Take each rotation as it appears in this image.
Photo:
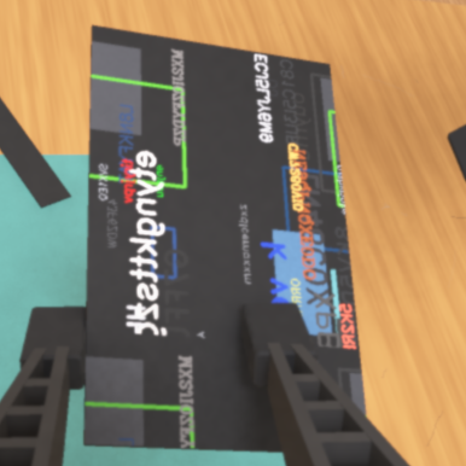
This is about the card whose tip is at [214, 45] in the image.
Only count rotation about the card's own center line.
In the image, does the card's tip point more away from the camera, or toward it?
away

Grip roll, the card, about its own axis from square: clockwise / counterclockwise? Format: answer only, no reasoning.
clockwise
